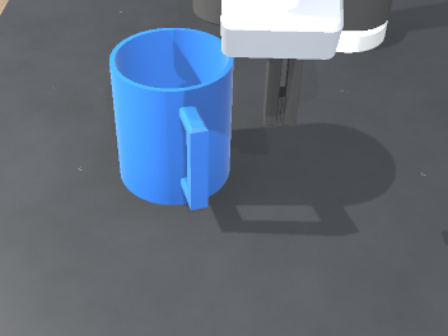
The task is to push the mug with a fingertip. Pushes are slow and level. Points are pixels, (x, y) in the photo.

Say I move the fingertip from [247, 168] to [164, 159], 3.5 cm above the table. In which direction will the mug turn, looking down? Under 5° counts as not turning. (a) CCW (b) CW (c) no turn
b
